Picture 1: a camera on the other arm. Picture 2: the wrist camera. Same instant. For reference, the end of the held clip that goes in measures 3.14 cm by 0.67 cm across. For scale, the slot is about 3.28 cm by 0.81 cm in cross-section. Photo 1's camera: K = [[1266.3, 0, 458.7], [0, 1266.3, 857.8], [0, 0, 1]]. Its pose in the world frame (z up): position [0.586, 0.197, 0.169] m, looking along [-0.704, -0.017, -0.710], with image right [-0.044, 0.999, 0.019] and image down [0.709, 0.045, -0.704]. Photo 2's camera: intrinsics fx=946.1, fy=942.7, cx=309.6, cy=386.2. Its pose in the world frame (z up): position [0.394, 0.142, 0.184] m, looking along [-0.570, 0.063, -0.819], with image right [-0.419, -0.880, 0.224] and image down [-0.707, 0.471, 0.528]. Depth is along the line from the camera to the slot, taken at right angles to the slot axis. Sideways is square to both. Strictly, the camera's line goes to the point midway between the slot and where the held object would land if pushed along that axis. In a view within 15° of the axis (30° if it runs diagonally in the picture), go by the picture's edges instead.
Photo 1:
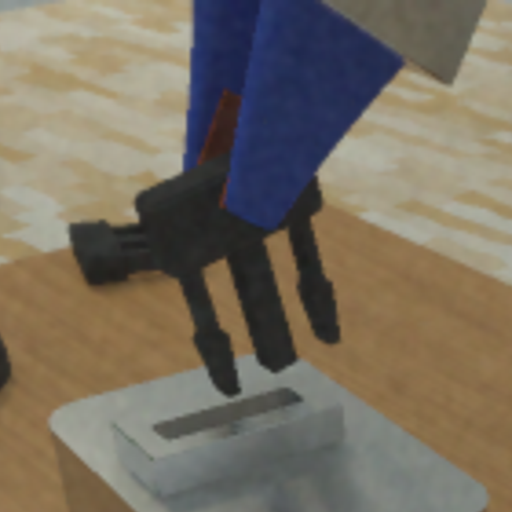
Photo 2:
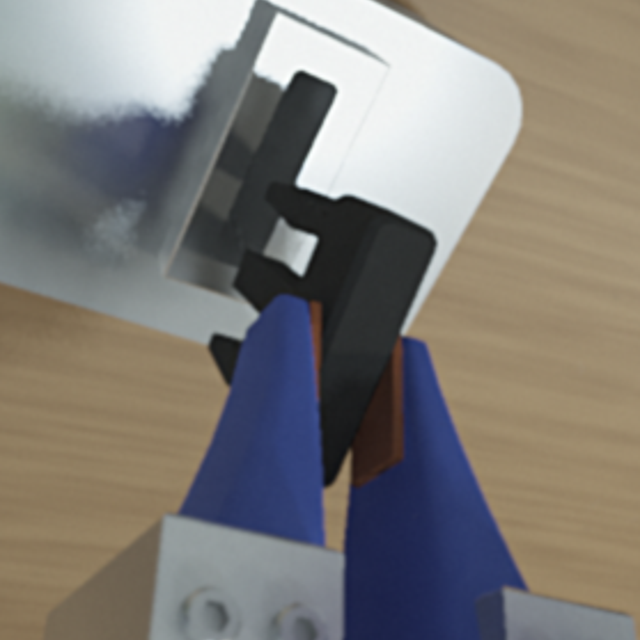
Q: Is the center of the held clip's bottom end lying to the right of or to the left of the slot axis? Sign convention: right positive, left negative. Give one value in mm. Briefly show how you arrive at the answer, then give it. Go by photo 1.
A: Leading end at [278, 364], slot at [228, 412]
Gap along the axis ≈ 6.1 mm
Pushed straight in, it lands at [281, 392]
Its miss has a component of 54.2 px right
Scale that way ≈ 4.77 px/mm
Offset = 54.2 / 4.77 = 11.4 mm
So: 11.4
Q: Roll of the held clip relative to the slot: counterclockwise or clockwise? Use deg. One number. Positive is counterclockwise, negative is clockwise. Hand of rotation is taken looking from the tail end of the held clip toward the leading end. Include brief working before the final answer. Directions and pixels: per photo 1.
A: Across its leading end, its midline runs from [222, 393] to [334, 335]
Matched to the slot, that would run from [222, 393] to [334, 335]
So it's rolled about 0°
So: 0
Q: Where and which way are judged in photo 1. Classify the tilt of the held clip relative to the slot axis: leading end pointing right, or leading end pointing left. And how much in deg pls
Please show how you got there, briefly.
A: Leading end at [278, 364]
30 mm back along its center line: [236, 219]
If it were straight, that would be at [266, 212]
The difference has a component of 30.6 px left
At about 5.22 px/mm, that's 30.6 / 5.22 = 5.9 mm
Its tail end leans asin(5.9 / 30) = 11° that way, so its leading end points right
So: 11° right
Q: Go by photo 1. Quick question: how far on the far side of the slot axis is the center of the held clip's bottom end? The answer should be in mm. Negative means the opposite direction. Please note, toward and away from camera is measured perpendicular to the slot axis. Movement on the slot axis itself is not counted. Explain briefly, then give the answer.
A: Photo 1: leading end at [278, 364], slot at [228, 412]
Photo 2: leading end at [257, 272], slot at [273, 175]
Let g be the gap along the axis, d the offset away from photo 1's camera, and s the offset to the right in photo 1
s ≈ 11.3 mm
In photo 1 it looks 9.0 mm out along the axis: 0.9 g + 0.43 d - 0.01 s = 9.0
In photo 2 it looks 11.7 mm out along the axis: 0.39 g + 0.91 d + 0.16 s = 11.7
Solving: g = 6.2 mm, d = 8.2 mm
So: 8.2
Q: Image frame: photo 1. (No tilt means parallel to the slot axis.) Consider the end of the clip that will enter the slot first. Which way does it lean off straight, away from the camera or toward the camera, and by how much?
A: Away from the camera, 3°
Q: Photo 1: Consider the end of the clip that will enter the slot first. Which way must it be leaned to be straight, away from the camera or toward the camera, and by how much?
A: Toward the camera, 3°
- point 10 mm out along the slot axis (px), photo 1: [223, 365]
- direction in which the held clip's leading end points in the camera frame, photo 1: [0.17, 0.63, 0.76]
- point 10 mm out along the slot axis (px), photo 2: [286, 198]
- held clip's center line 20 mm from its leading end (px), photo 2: [299, 311]
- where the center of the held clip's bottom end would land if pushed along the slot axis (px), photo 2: [250, 256]
